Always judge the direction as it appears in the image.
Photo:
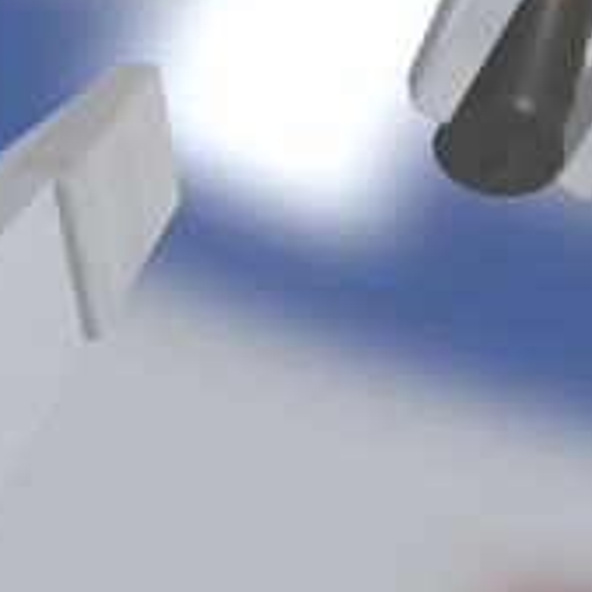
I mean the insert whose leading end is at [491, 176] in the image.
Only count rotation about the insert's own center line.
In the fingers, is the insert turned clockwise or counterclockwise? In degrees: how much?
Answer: Clockwise, 11°

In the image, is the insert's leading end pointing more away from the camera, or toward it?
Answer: Toward
